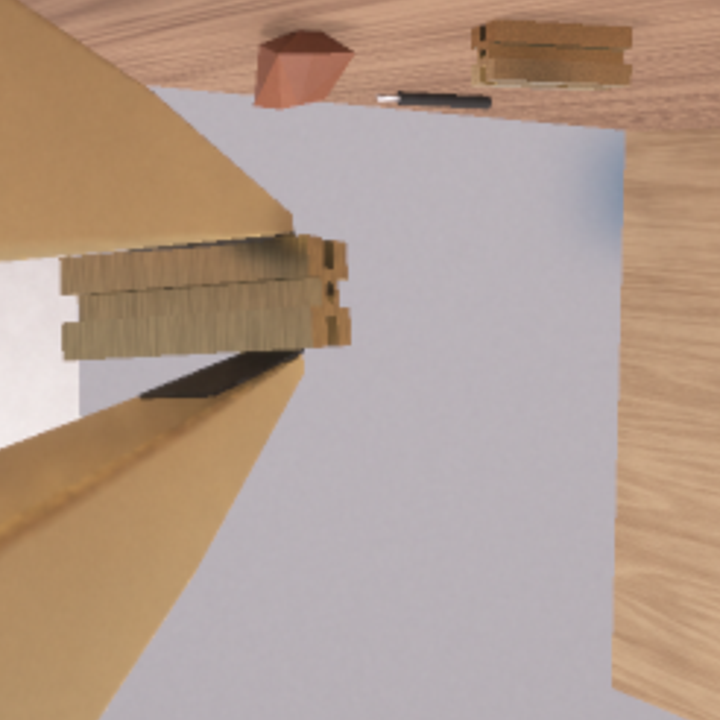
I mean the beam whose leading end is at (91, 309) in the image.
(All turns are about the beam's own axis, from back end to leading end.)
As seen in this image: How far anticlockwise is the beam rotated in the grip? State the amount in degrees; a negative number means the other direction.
-7
